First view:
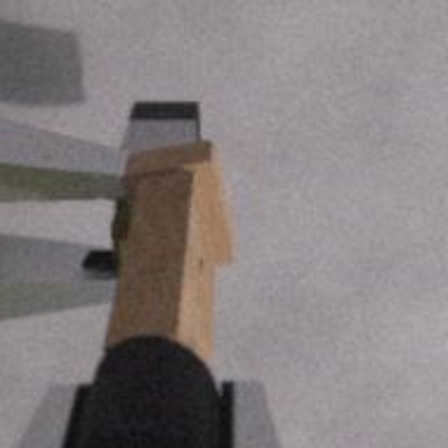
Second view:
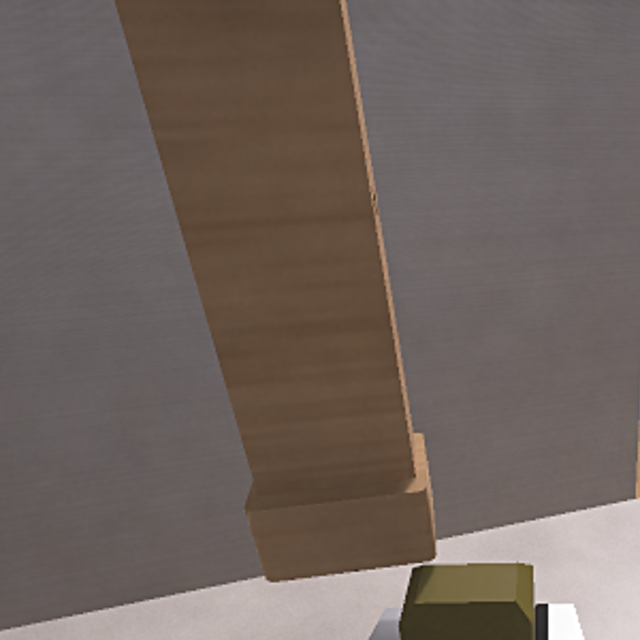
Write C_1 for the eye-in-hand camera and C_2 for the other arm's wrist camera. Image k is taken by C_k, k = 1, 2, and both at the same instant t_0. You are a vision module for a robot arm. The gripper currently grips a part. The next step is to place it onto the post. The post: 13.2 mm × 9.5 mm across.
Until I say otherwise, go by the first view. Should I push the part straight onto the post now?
No. Turn the part 9.4 degrees clockwise, as seen from its back end. Move the part 4.4 mm to the left and 14.5 mm away from the viewer. Then guide it straight on.
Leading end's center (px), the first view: [181, 196]
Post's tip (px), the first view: [140, 265]
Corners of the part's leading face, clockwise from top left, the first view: [126, 153], [213, 138], [234, 237], [152, 250]
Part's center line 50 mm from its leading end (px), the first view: [158, 390]
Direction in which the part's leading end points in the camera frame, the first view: [-0.03, -0.51, 0.86]
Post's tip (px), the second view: [467, 582]
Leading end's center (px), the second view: [355, 537]
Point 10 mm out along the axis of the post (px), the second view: [459, 500]
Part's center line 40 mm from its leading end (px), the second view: [269, 139]
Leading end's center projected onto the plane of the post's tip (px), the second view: [356, 541]
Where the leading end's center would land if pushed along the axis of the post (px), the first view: [182, 195]
